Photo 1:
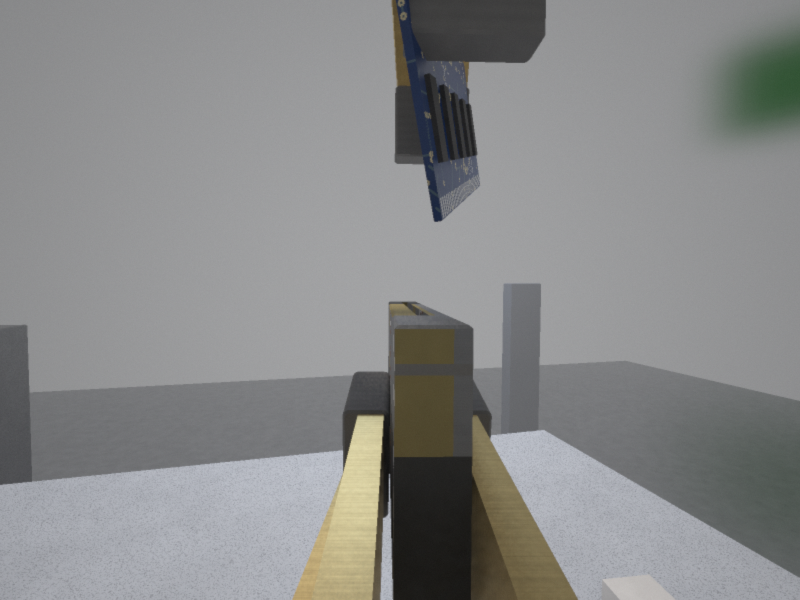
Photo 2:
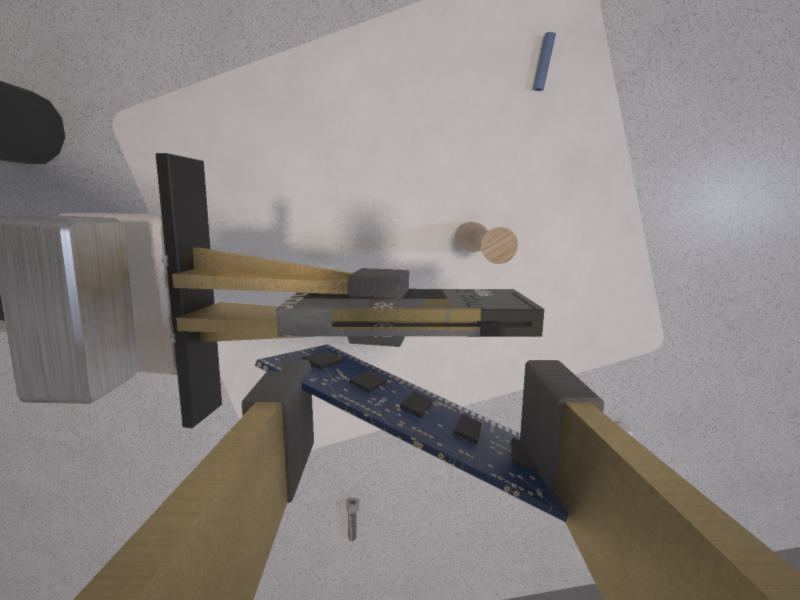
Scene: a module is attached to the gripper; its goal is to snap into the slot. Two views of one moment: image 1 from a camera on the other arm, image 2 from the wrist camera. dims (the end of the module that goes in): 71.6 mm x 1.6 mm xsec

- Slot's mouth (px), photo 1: (410, 306)
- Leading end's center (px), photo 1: (464, 198)
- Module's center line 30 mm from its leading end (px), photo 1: (445, 72)
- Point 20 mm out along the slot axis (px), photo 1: (411, 231)
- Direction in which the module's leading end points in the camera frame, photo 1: [0.20, 0.93, 0.30]
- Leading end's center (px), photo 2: (429, 394)
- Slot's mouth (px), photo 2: (431, 324)
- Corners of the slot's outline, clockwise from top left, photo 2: (333, 320), (529, 321), (529, 327), (333, 327)
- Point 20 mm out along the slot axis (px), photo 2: (436, 341)
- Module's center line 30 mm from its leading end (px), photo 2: (404, 422)
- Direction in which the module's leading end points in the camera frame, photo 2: [0.26, 0.01, 0.97]
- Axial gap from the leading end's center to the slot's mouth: 28.4 mm
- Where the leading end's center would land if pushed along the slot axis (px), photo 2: (423, 360)
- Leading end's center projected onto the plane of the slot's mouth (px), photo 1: (463, 307)

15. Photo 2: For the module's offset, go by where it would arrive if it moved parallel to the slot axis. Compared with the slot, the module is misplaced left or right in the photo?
Left

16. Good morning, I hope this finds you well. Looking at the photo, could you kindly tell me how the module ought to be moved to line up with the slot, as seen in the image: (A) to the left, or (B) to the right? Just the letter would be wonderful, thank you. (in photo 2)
B

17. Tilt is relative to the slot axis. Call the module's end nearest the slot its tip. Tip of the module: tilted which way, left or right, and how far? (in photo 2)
12° to the right

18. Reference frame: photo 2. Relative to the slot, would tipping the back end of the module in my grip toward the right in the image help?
Yes

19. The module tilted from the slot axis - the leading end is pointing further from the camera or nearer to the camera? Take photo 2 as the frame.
Further

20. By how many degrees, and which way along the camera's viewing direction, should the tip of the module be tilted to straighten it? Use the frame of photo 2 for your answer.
16° toward the camera

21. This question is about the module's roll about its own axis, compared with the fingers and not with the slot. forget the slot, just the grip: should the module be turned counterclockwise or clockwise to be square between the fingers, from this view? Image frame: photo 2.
counterclockwise

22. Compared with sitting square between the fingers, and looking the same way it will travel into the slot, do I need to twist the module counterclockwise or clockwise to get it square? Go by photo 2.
counterclockwise

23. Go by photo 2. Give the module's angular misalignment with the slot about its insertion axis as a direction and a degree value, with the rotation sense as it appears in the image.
clockwise 20 deg

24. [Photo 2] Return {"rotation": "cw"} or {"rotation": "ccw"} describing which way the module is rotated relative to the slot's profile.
{"rotation": "cw"}

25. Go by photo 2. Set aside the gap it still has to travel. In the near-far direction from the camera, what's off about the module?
It's too far from the camera.

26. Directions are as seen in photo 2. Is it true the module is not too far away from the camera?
No

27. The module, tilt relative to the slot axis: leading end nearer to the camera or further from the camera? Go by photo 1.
Further

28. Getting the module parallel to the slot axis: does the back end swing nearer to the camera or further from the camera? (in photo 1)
Further
